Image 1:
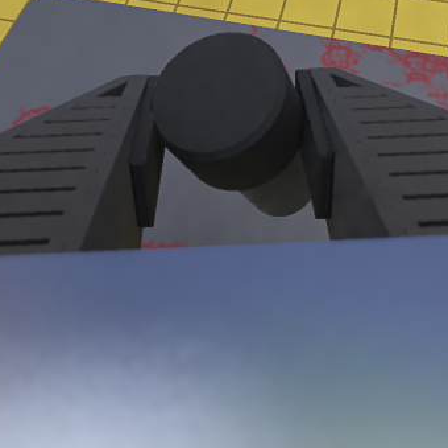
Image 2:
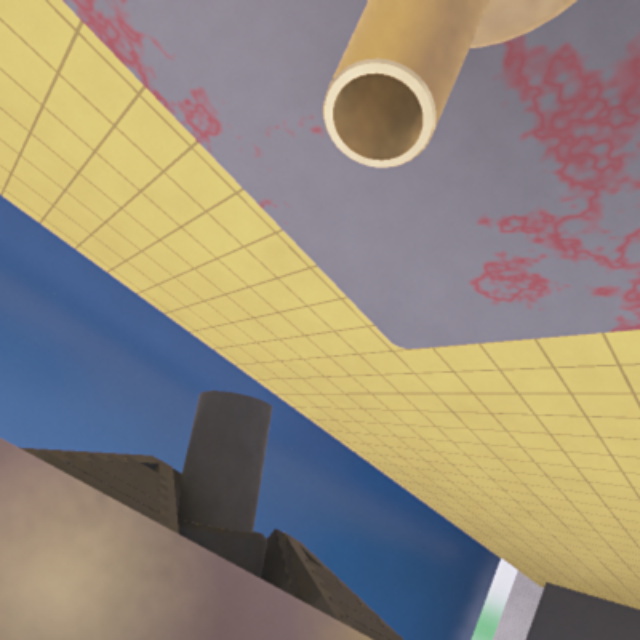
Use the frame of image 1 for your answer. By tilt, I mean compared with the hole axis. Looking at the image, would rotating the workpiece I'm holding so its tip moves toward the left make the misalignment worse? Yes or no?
No
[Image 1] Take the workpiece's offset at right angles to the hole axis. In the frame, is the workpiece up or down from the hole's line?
It's up from the line in the frame.
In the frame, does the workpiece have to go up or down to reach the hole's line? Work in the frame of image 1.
It has to go down in the frame.
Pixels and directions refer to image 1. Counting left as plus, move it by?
-1.9 mm
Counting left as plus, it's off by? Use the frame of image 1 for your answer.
1.9 mm
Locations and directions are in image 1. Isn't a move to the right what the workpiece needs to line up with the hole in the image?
Yes
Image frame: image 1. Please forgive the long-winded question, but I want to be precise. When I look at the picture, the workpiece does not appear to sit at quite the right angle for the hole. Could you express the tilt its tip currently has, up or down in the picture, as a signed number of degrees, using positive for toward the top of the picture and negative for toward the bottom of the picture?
+2°
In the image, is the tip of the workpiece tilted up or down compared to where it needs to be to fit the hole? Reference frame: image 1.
up
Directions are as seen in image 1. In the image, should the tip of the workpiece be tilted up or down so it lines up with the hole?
down
